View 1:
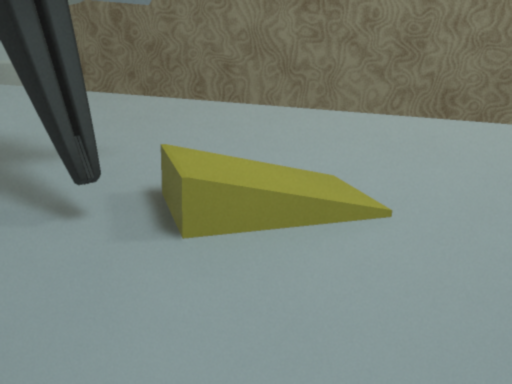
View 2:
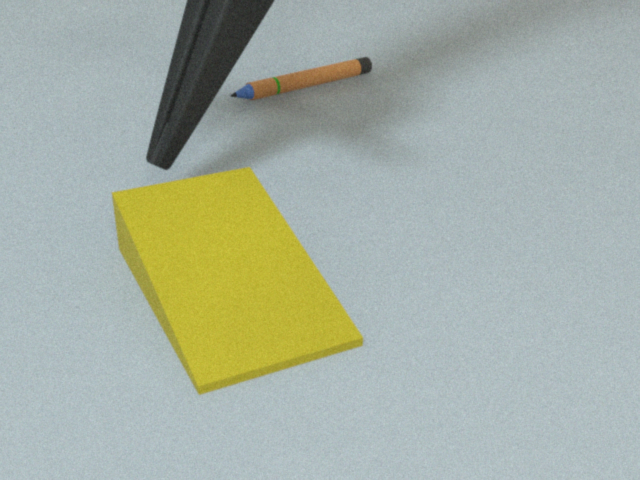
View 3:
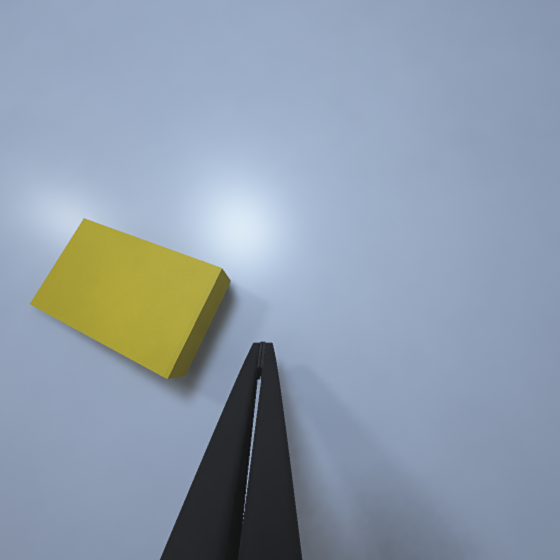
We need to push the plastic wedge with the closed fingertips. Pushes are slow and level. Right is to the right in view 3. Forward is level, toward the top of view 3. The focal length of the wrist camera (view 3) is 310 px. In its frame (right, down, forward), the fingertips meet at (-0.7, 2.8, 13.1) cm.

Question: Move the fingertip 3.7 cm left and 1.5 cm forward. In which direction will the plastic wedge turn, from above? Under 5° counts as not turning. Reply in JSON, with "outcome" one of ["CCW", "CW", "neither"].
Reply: {"outcome": "neither"}
